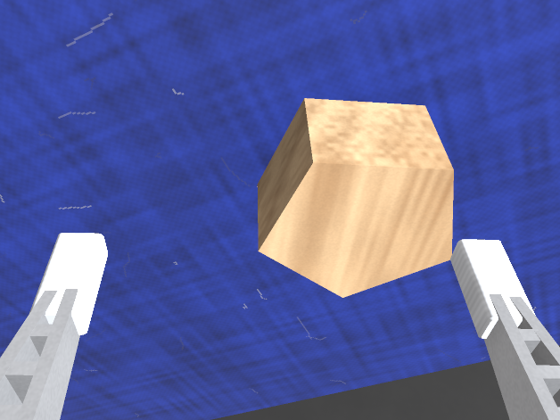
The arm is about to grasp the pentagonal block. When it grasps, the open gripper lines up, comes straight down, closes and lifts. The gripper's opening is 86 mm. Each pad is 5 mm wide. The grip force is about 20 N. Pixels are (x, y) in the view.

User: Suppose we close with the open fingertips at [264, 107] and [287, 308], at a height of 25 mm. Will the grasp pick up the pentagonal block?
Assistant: No
